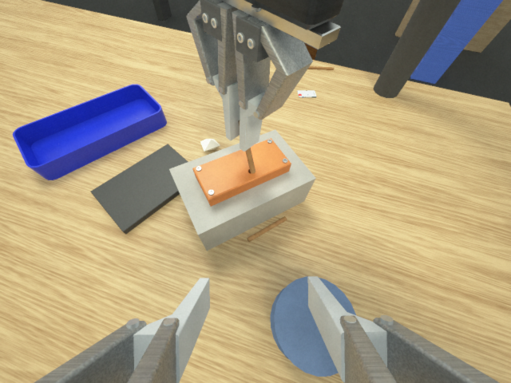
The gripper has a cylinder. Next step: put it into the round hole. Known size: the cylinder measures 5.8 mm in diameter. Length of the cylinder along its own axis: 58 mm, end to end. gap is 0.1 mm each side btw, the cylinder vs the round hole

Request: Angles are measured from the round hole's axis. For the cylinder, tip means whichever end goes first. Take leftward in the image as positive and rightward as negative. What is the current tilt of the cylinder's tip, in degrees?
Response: -14°

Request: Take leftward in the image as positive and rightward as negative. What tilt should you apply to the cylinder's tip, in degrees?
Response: 14°

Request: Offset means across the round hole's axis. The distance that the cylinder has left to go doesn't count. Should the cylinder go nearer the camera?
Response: No

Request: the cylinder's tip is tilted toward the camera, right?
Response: yes

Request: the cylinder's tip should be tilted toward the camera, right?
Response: no

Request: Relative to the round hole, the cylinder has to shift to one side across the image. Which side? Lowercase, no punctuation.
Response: left

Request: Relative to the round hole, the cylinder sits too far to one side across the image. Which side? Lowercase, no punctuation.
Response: right

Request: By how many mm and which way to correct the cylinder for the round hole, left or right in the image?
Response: 2 mm left
